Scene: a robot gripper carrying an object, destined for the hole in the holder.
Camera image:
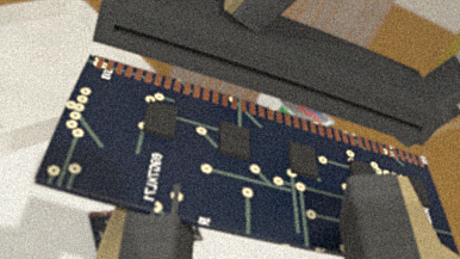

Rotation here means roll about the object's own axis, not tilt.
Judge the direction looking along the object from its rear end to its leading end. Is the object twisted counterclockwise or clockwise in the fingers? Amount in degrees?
clockwise, 25°
